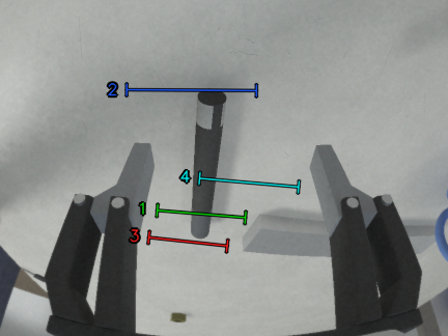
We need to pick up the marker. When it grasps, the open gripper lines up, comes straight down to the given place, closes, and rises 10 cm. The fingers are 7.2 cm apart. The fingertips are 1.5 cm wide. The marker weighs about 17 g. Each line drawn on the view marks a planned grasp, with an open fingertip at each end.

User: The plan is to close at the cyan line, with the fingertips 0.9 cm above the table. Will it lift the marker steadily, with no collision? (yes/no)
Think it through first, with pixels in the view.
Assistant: Open fingertips: (199, 178) and (298, 186)
Way in: a finger hits the marker at (200, 178).
Answer: no
